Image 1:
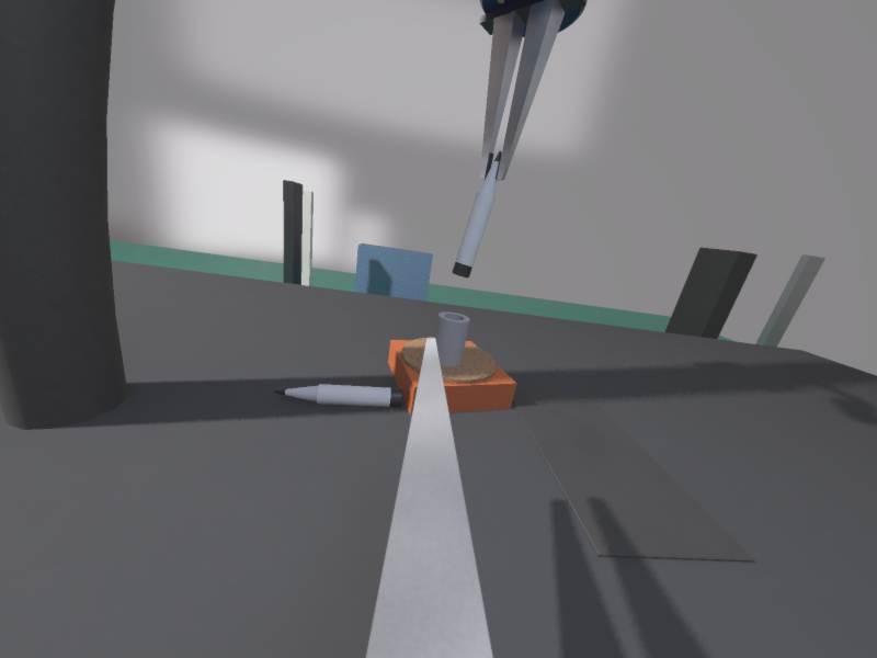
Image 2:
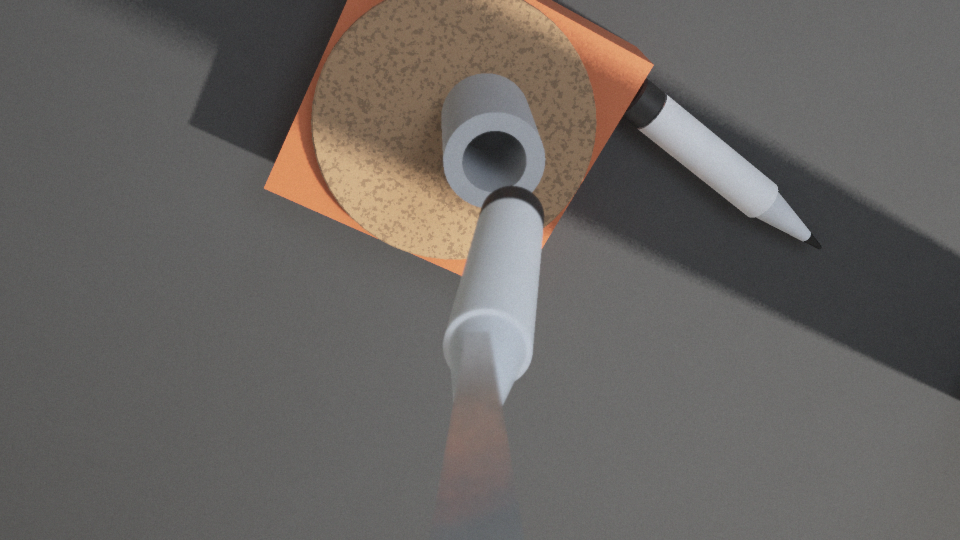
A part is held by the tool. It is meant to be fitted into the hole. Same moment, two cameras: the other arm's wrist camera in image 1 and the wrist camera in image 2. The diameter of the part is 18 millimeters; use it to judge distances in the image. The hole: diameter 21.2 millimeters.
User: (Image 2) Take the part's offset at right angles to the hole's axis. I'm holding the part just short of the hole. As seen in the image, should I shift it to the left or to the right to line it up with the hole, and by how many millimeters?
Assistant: To the left, 2.0 mm

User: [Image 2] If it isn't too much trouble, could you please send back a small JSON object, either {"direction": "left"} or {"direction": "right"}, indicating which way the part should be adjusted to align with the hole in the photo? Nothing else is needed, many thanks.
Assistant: {"direction": "left"}

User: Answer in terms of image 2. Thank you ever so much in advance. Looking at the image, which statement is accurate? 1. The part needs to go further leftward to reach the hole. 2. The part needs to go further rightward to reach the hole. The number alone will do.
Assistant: 1

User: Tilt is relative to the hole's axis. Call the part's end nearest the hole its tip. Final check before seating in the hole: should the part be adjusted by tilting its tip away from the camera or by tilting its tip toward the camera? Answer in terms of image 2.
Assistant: It should be adjusted by tilting its tip 5° toward the camera.

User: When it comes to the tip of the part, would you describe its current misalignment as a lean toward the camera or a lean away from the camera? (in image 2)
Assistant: Away

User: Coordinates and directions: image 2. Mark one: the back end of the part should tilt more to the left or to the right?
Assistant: right

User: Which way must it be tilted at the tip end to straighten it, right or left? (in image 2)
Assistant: left
